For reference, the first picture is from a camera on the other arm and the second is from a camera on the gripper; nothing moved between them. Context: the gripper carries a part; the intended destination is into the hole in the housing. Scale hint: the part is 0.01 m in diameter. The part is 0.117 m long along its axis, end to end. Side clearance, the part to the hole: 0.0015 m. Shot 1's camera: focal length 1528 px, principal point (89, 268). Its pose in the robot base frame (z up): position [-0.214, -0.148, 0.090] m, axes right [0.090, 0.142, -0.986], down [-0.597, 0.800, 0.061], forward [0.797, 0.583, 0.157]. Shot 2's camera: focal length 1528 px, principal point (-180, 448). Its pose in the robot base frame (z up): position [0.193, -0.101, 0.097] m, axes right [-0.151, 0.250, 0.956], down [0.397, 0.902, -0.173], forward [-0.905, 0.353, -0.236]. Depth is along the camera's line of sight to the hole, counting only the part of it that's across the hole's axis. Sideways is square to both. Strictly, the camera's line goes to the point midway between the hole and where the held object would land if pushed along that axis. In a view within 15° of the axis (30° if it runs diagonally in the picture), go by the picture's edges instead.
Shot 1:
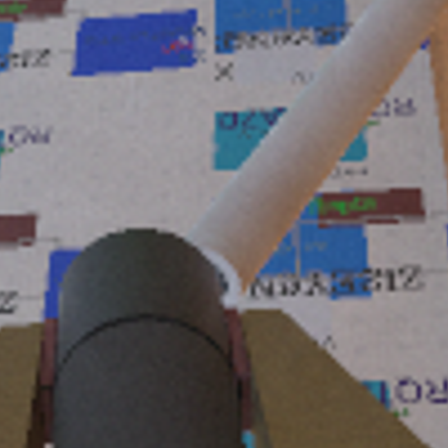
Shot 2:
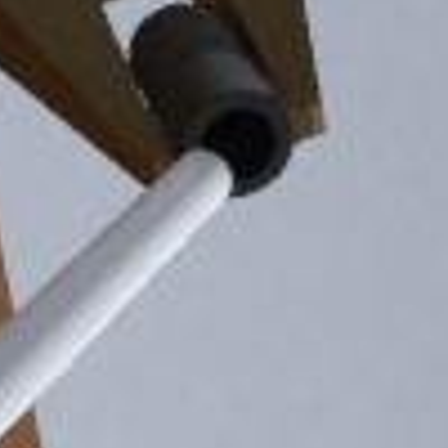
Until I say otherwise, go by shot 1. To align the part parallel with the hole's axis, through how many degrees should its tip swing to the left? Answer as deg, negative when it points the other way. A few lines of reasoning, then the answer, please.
Tip at (203, 279)
50 mm back along its center line: (349, 86)
If it were straight, that would be at (183, 131)
The difference has a component of 165.3 px to the right
At about 6.79 px/mm, that's 165.3 / 6.79 = 24.3 mm
Its rear end leans asin(24.3 / 50) = 29° that way, so its tip points to the left
Answer: -29
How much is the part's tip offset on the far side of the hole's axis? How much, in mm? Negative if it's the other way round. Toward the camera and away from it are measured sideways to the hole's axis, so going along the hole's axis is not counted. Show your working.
Shot 1: tip at (203, 279), hole at (140, 300)
Shot 2: tip at (201, 179), hole at (237, 145)
Let g be the gap along the axis, d the offset away from shot 1's camera, and s the offset to the right in shot 1
s ≈ 7.8 mm
In shot 1 it looks 2.1 mm out along the axis: 0.46 g - 0.89 d + 0.04 s = 2.1
In shot 2 it looks 1.3 mm out along the axis: 0.42 g + 0.85 d - 0.32 s = 1.3
Solving: g = 6.4 mm, d = 1.3 mm
Answer: 1.3
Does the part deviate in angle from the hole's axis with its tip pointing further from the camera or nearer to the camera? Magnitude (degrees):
Further, 9°
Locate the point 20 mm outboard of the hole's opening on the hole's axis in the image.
(136, 229)
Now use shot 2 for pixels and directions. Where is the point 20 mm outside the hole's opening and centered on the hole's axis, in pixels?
(267, 190)
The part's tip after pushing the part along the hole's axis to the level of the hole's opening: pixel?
(193, 165)
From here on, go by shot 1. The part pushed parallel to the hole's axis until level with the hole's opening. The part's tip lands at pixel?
(206, 304)
